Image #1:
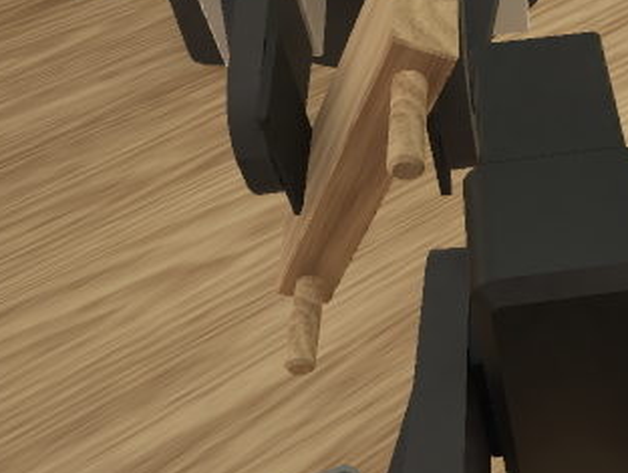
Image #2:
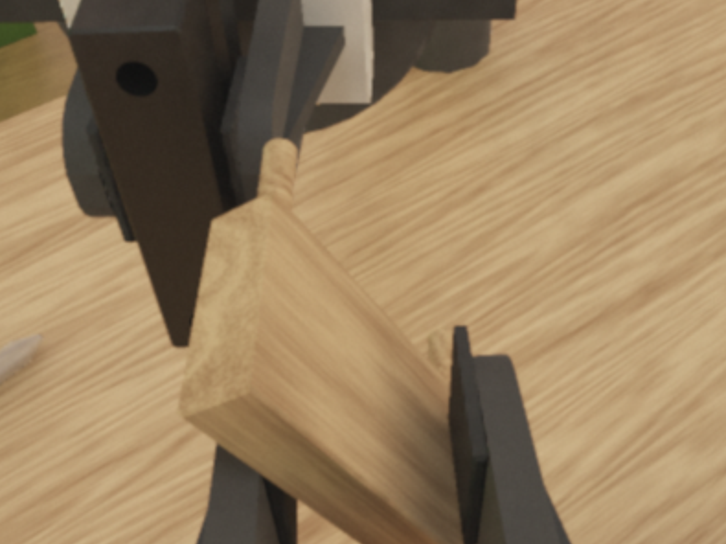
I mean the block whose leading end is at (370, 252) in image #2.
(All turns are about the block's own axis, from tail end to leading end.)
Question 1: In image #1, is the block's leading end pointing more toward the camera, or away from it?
toward

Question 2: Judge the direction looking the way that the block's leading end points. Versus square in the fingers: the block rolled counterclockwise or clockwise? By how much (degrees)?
29.3° counterclockwise
